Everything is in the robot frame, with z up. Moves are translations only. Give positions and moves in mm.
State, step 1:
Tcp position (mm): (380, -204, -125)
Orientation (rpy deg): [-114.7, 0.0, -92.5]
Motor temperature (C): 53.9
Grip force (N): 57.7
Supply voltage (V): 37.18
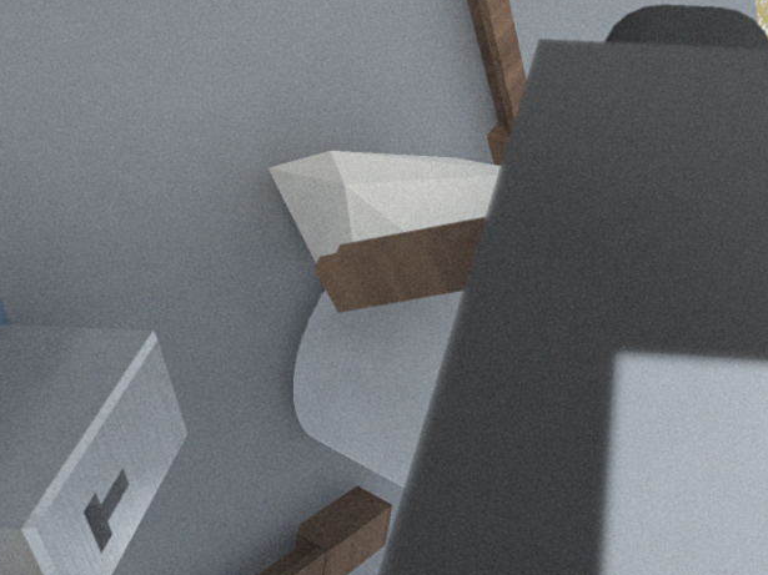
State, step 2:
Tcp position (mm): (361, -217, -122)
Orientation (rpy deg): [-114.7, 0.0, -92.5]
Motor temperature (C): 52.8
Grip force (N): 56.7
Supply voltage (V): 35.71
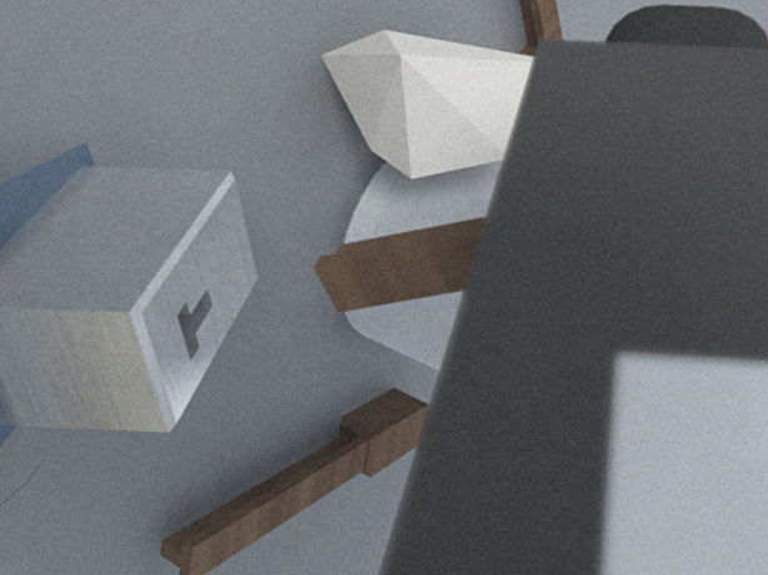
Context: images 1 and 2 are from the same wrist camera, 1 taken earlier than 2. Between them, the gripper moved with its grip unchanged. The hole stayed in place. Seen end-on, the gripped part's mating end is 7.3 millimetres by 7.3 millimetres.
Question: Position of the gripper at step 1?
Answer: (380, -204, -125)

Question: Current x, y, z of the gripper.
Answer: (361, -217, -122)
